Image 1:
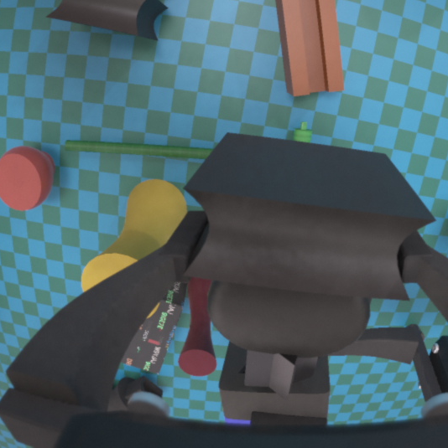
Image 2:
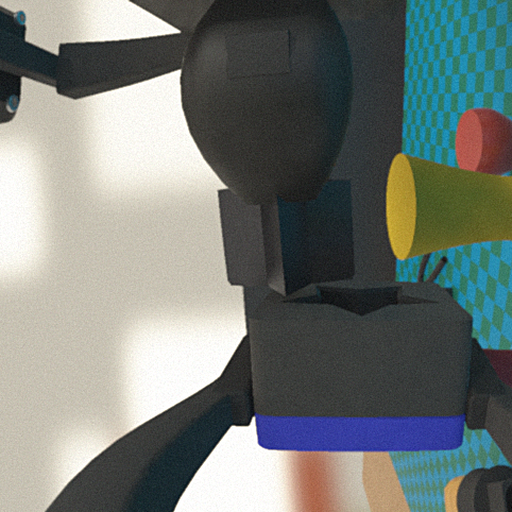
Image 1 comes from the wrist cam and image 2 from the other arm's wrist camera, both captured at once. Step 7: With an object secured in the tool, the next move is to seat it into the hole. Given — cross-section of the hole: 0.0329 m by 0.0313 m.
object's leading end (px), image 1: (276,373)
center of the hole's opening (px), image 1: (276,357)
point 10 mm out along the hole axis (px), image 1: (275,340)
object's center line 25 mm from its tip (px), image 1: (283,329)
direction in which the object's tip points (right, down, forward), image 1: [-0.13, 0.92, 0.37]
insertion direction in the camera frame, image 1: [0.00, 0.94, 0.33]
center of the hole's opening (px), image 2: (359,297)
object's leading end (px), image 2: (292,276)
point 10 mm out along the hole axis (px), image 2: (360,253)
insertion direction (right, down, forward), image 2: [0.00, 0.97, 0.23]
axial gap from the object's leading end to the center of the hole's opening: 4.8 mm
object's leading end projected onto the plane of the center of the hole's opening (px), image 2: (293,297)
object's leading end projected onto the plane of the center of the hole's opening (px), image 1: (276,381)

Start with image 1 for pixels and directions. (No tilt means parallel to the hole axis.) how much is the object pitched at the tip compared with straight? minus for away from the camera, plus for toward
-3°

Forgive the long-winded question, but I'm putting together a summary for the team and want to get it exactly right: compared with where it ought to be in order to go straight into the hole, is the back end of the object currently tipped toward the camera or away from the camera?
Toward

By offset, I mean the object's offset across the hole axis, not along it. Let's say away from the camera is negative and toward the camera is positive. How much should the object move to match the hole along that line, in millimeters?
-15.3 mm

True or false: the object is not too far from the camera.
True

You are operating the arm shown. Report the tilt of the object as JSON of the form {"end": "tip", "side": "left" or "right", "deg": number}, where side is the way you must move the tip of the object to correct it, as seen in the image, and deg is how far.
{"end": "tip", "side": "right", "deg": 7}

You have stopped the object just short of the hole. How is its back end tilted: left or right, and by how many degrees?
Right, 7°

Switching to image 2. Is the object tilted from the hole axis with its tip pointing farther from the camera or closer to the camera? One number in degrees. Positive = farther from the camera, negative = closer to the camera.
8

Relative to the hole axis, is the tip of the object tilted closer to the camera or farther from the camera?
farther
